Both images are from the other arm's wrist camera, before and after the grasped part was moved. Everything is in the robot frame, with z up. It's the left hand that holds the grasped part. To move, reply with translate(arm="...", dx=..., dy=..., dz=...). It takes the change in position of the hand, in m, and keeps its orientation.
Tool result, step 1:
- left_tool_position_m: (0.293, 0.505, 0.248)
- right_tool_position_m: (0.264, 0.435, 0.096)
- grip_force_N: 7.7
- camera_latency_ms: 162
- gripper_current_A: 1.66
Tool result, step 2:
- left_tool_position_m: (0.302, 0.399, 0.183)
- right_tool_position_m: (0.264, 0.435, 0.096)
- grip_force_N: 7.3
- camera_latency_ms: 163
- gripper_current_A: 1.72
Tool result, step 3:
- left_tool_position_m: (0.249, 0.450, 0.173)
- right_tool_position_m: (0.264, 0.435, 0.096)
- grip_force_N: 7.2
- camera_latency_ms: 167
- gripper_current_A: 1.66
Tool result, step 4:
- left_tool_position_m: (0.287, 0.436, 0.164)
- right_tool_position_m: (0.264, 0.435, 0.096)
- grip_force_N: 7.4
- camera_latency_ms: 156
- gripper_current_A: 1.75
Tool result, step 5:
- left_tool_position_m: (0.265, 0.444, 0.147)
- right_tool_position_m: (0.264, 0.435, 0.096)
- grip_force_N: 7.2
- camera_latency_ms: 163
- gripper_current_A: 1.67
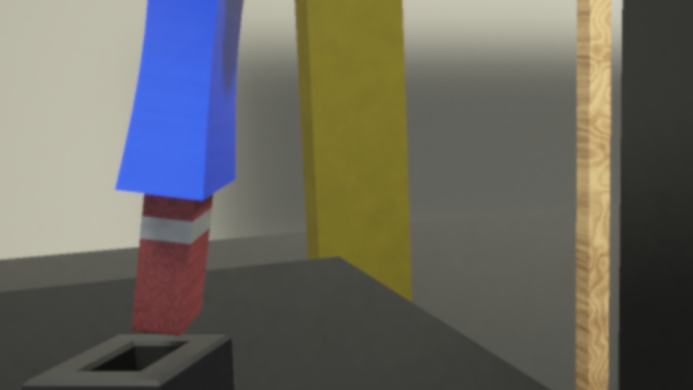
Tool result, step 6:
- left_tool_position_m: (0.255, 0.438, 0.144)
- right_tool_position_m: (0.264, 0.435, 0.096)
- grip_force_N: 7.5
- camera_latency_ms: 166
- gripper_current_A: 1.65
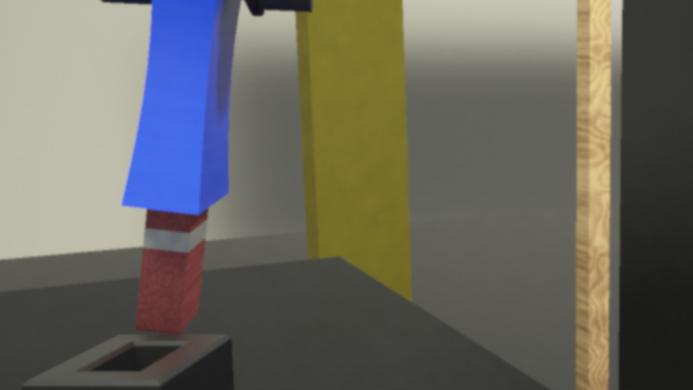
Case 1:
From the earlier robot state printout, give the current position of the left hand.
(0.255, 0.438, 0.144)
